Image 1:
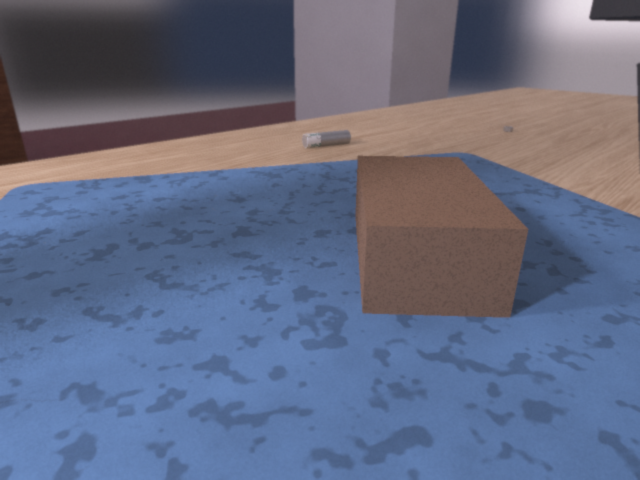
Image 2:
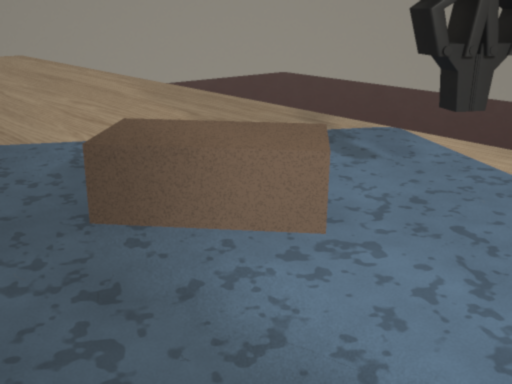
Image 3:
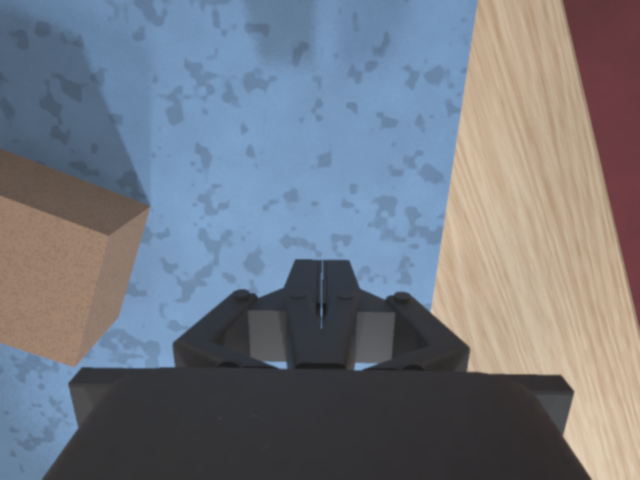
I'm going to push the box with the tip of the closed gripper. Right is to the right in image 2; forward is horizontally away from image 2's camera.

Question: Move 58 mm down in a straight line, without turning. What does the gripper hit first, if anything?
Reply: The table
